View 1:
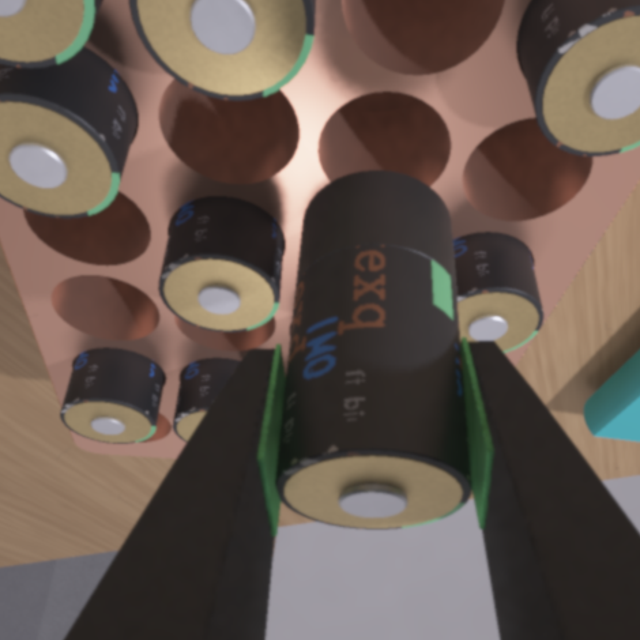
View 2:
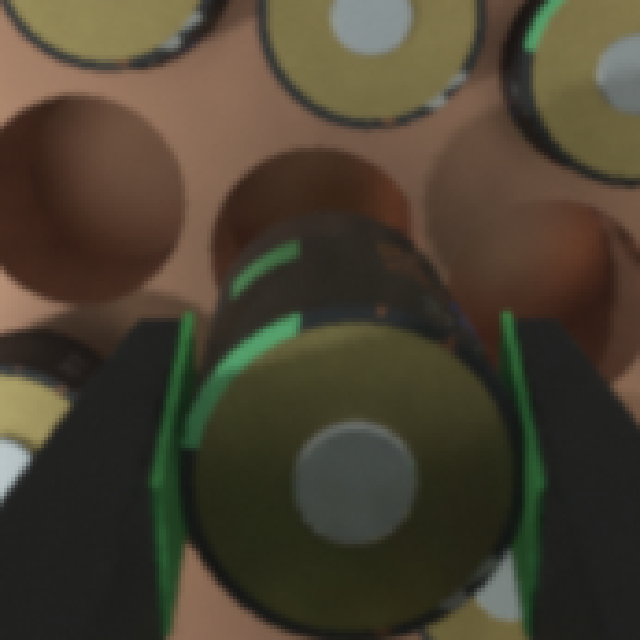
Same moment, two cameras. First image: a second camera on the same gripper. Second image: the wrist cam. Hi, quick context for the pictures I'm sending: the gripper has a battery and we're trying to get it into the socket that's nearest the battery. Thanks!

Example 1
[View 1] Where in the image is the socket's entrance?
(384, 152)
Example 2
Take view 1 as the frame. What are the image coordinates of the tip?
(376, 228)
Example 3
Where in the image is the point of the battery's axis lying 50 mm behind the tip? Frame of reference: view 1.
(373, 496)
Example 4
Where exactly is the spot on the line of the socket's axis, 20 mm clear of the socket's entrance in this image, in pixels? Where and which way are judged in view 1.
(388, 221)
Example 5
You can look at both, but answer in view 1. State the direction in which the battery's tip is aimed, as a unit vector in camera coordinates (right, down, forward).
[0.02, -0.83, 0.56]
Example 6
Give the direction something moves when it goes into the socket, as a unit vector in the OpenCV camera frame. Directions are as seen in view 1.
[-0.02, -0.83, 0.56]
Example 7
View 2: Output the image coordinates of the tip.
(332, 328)
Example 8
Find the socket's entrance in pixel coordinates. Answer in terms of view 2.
(316, 252)
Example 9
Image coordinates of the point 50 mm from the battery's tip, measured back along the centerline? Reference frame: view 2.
(354, 479)
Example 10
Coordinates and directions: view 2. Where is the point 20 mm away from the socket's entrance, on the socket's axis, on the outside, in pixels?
(313, 282)
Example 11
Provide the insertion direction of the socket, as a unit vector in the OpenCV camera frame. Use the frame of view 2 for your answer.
[-0.01, -0.13, 0.99]
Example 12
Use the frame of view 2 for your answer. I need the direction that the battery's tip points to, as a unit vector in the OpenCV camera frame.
[-0.04, -0.13, 0.99]
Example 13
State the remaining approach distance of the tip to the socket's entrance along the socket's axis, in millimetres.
25.9 mm
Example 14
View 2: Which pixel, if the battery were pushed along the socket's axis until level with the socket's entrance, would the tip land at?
(333, 283)
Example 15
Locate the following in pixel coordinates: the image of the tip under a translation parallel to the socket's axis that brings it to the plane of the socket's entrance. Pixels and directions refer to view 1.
(373, 135)
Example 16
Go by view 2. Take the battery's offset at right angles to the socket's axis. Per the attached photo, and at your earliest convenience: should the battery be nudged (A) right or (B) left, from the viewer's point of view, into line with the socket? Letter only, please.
B
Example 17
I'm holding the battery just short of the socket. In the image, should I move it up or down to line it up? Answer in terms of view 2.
up
